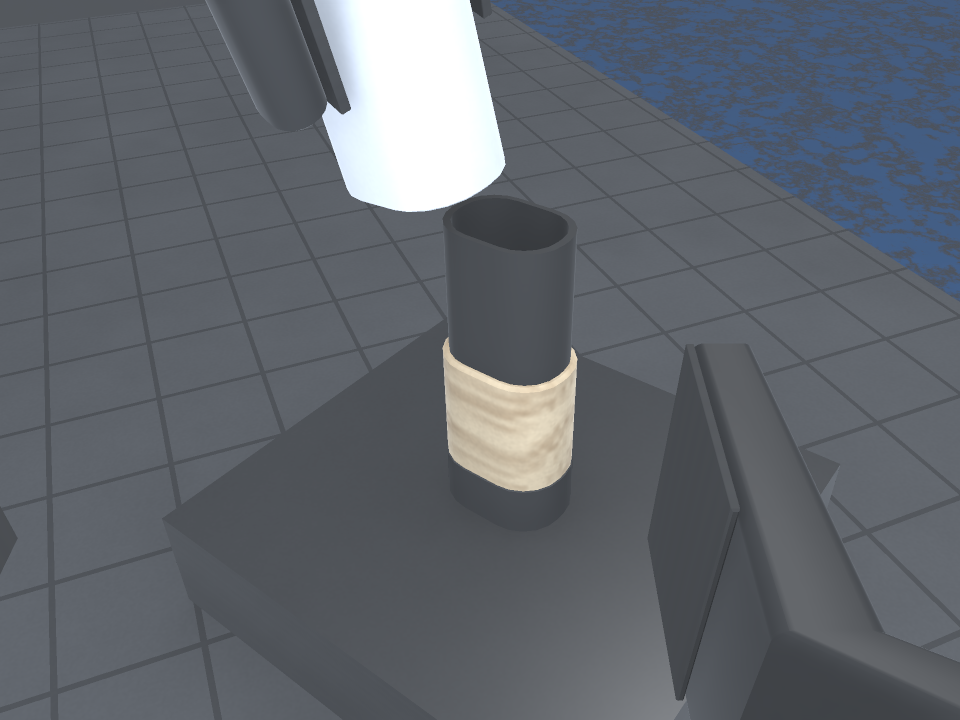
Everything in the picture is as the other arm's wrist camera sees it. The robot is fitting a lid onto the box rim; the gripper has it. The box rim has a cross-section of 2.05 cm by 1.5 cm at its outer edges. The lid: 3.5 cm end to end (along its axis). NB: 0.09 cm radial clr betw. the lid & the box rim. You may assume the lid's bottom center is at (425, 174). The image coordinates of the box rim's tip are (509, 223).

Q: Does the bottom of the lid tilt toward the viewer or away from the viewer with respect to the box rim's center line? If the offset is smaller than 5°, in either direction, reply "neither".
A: neither

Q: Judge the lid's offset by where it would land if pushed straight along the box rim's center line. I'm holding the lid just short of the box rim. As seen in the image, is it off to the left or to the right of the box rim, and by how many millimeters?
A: To the left, 12.5 mm

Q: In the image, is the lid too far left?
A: Yes

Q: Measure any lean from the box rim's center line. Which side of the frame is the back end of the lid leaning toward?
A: Left

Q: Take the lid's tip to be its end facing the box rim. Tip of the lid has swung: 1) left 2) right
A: 2

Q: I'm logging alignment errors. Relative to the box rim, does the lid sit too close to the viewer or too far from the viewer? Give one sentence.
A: It sits too far from the viewer.

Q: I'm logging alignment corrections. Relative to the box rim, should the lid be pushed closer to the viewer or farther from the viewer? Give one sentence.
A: It should be pushed closer to the viewer.

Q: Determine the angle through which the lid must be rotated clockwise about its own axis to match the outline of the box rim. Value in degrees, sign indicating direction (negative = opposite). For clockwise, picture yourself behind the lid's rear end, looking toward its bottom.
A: -5

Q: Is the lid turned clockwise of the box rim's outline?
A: Yes.

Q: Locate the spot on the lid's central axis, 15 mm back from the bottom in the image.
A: (398, 81)

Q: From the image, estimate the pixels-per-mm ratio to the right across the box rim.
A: 6.7

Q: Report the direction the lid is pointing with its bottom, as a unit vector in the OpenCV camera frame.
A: [0.22, 0.77, 0.60]

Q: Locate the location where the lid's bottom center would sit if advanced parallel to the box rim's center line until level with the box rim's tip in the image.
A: (426, 197)
